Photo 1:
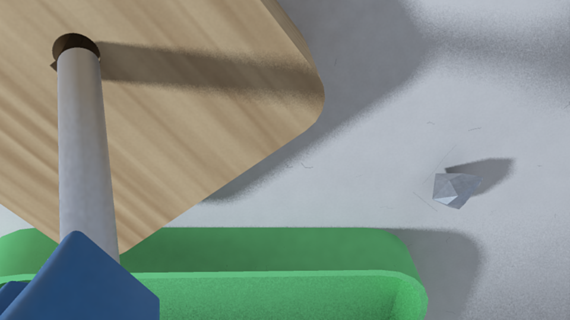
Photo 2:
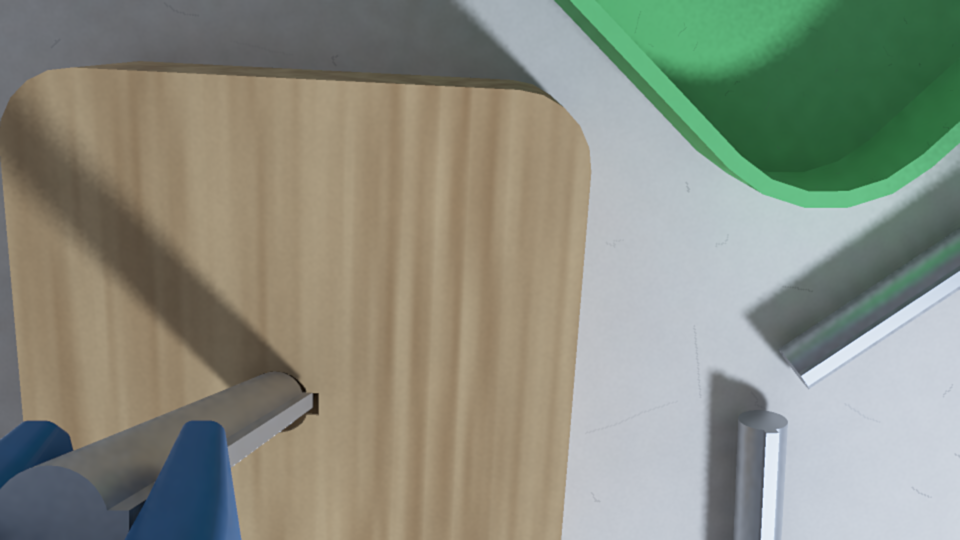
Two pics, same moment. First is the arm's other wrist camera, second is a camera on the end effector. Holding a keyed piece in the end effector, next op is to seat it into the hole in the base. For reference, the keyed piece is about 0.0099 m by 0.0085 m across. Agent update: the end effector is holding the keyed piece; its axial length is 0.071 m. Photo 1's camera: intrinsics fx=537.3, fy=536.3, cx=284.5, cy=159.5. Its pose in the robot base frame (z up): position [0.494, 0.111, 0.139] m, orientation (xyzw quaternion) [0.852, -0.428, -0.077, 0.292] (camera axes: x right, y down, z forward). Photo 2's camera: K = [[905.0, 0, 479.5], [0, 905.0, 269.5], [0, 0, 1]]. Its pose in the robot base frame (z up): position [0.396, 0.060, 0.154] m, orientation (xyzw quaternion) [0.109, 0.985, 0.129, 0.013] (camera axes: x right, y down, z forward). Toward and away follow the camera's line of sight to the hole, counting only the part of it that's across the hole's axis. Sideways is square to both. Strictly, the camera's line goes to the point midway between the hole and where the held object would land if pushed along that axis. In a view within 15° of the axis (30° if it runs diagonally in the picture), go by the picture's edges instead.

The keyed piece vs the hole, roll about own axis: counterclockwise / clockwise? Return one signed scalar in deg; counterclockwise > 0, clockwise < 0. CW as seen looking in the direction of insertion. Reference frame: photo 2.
3
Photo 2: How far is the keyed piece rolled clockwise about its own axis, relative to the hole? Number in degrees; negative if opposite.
-3
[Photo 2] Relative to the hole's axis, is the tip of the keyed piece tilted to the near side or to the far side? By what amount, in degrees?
far side, 14 degrees
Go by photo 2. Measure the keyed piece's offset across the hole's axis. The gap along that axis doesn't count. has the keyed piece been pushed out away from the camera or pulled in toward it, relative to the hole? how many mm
pulled in toward the camera, 1.3 mm
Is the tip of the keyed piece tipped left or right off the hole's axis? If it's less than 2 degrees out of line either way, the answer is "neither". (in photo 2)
right
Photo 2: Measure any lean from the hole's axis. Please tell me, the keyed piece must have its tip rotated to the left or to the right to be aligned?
To the left.
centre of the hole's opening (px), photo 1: (76, 54)
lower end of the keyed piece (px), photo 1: (78, 64)
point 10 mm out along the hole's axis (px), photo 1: (66, 74)
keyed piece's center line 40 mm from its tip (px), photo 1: (87, 207)
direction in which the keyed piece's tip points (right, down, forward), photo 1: [-0.28, -0.71, 0.64]
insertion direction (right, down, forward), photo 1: [-0.12, -0.56, 0.82]
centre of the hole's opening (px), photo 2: (277, 402)
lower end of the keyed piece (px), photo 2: (274, 400)
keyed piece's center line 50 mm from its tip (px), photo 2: (156, 466)
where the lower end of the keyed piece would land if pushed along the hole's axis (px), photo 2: (278, 393)
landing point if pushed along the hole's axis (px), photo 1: (80, 59)
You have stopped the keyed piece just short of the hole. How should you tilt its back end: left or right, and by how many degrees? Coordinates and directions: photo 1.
Left, 15°
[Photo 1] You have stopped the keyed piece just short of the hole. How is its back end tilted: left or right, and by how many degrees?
Right, 15°
